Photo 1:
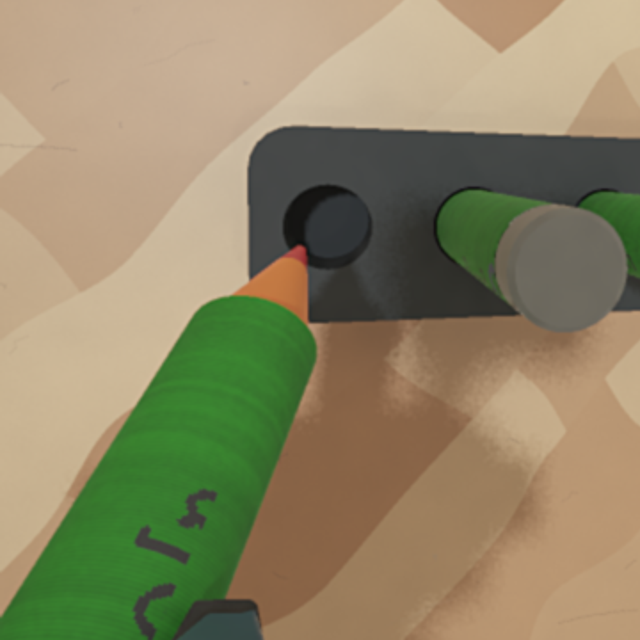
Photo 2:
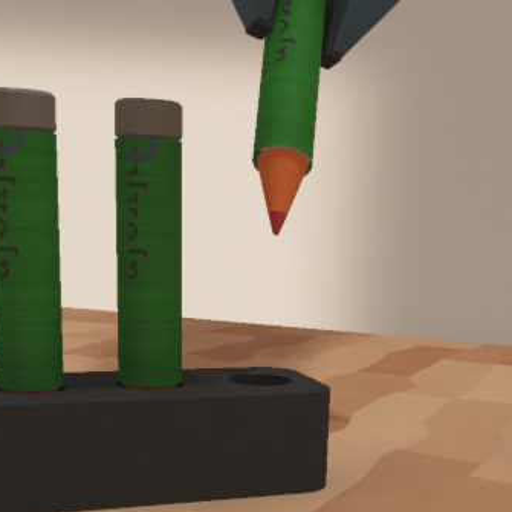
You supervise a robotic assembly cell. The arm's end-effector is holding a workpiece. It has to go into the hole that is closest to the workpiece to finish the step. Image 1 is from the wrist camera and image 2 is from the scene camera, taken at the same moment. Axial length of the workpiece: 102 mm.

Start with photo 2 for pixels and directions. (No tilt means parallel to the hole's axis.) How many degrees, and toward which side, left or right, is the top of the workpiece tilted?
3.5 degrees, right

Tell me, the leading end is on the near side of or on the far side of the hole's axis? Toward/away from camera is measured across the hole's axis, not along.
Far side

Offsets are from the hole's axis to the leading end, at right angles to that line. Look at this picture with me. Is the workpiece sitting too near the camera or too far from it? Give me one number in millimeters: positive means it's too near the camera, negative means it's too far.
-1.8 mm

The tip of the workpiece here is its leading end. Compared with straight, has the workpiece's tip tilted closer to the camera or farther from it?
Closer to the camera.

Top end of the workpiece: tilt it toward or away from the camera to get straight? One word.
toward
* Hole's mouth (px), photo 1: (328, 227)
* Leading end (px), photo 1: (300, 250)
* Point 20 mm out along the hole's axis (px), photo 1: (327, 235)
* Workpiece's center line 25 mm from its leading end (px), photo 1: (251, 348)
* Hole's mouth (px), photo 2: (259, 379)
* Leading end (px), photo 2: (275, 233)
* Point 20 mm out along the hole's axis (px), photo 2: (261, 314)
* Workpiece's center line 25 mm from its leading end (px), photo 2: (282, 161)
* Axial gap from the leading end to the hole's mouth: 43.9 mm
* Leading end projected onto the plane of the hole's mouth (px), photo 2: (271, 379)
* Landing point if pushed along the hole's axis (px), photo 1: (309, 229)
